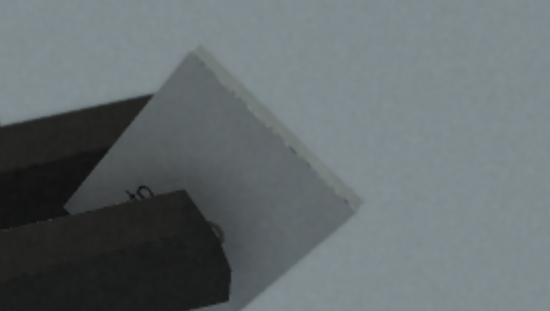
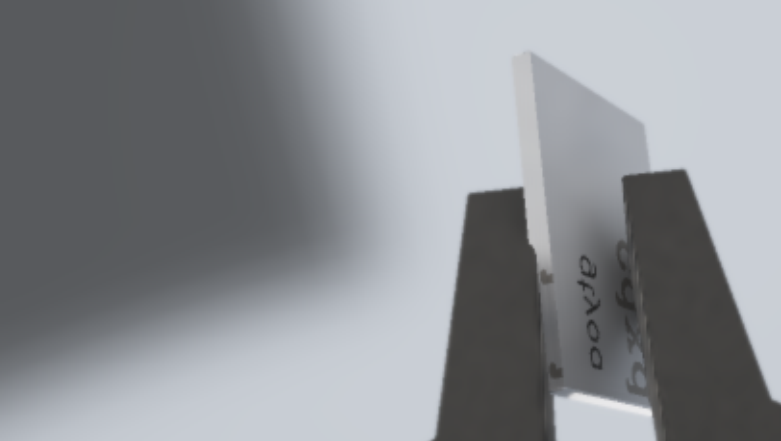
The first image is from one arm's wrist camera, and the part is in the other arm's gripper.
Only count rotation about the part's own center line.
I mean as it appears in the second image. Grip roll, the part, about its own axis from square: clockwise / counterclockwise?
Counterclockwise

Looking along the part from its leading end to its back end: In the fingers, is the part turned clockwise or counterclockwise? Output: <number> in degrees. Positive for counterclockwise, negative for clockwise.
-28

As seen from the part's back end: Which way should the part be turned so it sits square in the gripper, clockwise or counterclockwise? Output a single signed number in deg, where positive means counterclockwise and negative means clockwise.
-28

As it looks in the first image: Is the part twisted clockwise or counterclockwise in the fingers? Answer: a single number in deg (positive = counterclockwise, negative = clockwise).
-28
